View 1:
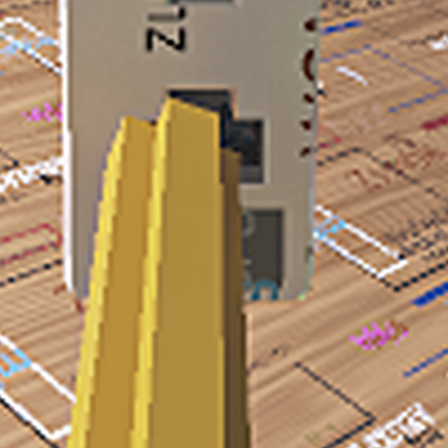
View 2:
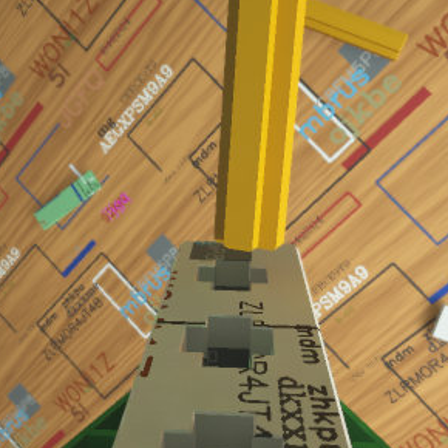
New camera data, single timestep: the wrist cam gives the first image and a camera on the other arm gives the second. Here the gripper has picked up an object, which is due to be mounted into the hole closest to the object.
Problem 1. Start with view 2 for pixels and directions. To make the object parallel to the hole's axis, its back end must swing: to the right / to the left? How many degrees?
Left, 2 degrees
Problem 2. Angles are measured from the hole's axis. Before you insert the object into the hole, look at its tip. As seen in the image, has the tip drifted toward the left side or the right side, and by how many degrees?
The left side, 2 degrees
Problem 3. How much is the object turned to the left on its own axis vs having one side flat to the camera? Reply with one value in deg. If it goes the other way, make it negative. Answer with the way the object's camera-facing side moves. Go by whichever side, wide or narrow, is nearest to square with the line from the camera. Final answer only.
18
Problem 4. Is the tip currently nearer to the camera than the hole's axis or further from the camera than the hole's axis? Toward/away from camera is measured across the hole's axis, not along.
Nearer
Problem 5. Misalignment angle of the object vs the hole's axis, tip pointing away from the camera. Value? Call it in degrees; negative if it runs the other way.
-9
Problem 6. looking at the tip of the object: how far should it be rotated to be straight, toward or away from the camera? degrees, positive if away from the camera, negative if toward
+9°
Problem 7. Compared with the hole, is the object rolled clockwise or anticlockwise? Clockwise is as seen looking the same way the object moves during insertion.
Clockwise
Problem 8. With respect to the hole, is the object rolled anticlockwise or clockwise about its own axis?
Clockwise
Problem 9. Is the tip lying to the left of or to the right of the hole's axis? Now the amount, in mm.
Right, 4 mm
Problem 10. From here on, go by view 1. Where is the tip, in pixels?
(173, 153)
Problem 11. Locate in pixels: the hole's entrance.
(200, 152)
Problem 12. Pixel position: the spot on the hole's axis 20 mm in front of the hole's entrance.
(206, 201)
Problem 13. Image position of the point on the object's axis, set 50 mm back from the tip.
(161, 379)
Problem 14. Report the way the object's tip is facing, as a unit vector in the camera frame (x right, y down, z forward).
[0.11, -0.42, 0.90]
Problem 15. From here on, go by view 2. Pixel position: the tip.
(248, 244)
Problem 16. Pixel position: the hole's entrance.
(231, 273)
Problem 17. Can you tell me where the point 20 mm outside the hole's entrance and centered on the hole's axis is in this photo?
(233, 199)
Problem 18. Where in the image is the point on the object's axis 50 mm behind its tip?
(265, 27)
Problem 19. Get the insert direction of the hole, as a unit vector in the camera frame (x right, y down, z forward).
[-0.01, 0.94, 0.35]
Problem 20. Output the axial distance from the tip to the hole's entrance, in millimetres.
10 mm
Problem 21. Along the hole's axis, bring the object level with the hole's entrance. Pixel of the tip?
(247, 279)
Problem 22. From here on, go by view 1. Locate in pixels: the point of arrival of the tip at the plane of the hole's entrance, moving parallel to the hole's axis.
(171, 131)
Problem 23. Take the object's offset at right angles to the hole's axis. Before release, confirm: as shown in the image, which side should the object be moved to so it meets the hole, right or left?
Right
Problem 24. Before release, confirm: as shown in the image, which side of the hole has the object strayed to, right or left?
Left
